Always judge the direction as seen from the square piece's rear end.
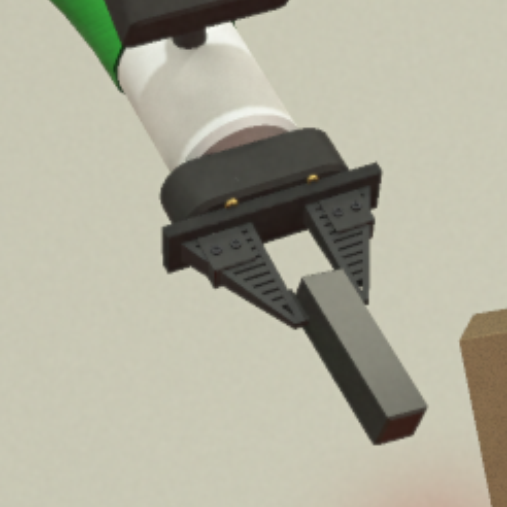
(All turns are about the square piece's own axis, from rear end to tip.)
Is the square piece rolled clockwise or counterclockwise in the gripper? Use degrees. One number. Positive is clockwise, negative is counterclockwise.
-13
